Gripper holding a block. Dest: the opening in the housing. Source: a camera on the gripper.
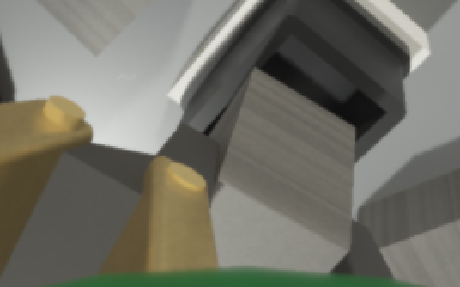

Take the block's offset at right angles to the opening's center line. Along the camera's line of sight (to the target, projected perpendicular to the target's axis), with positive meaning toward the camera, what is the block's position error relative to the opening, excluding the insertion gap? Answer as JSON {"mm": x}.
{"mm": -1.5}
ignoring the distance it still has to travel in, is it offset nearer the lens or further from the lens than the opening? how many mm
further from the lens, 1.5 mm
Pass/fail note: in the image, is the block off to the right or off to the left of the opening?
Off to the left
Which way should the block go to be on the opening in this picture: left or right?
right
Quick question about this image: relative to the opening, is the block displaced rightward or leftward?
It's displaced leftward.
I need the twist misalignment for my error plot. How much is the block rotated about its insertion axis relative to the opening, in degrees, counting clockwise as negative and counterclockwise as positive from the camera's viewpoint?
8°
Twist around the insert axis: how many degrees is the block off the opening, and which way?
8°, counterclockwise
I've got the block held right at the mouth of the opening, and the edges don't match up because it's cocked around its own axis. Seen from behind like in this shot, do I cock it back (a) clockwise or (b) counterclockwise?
a
